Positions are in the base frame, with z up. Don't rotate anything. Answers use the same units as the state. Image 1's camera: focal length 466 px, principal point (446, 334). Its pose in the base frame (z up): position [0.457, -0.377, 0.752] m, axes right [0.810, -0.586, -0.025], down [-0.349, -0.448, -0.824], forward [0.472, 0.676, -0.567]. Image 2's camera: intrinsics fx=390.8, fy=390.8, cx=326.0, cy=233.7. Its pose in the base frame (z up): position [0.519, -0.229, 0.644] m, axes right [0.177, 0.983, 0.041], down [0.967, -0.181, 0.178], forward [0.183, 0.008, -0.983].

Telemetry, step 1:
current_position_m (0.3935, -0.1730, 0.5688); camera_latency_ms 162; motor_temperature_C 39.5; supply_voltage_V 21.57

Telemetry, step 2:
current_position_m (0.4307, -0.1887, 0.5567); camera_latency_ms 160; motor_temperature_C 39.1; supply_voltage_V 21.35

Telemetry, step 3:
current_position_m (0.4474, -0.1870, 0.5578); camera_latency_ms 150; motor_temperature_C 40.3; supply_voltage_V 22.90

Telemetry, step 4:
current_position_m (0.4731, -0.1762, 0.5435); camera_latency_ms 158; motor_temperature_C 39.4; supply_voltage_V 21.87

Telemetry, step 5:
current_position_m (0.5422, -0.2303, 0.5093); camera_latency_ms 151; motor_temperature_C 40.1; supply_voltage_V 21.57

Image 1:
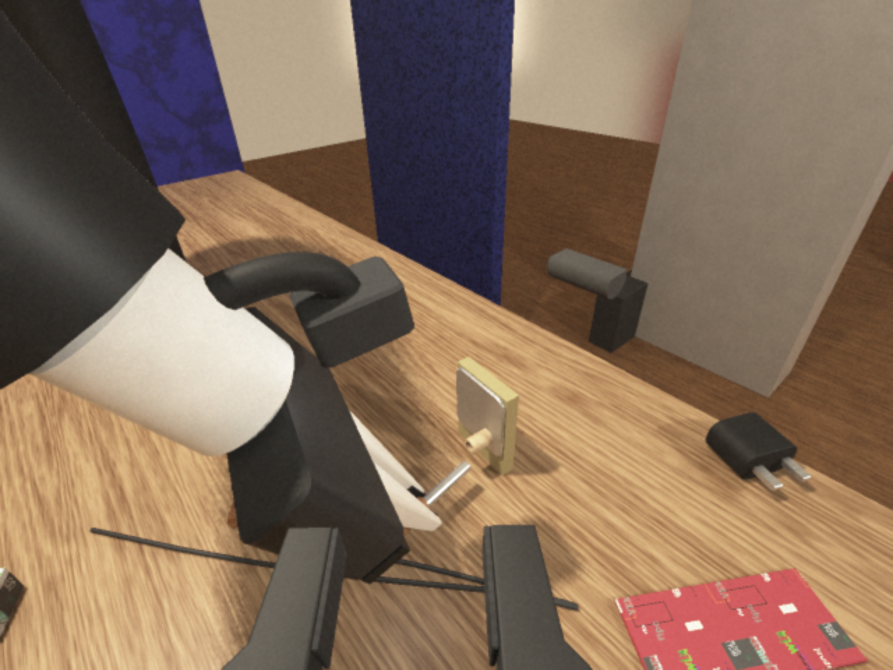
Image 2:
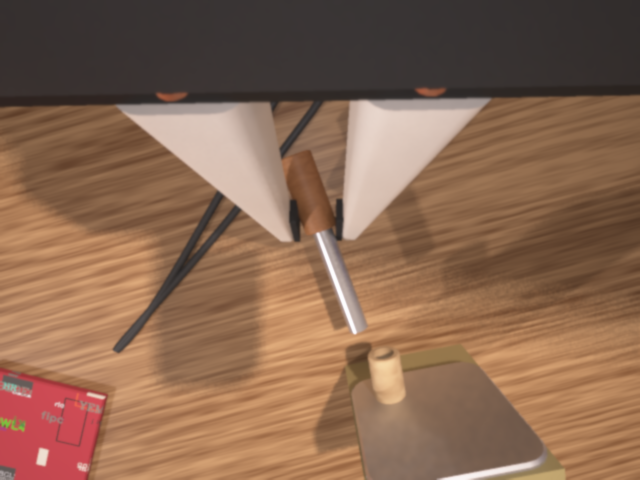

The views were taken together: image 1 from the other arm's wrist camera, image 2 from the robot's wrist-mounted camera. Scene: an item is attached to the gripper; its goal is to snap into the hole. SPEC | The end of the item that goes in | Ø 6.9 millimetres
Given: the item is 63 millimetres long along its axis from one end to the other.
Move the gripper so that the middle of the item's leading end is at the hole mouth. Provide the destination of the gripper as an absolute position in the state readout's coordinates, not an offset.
(0.5494, -0.2240, 0.5163)
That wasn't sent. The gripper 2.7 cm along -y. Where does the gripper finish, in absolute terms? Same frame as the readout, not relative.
(0.5422, -0.2573, 0.5093)
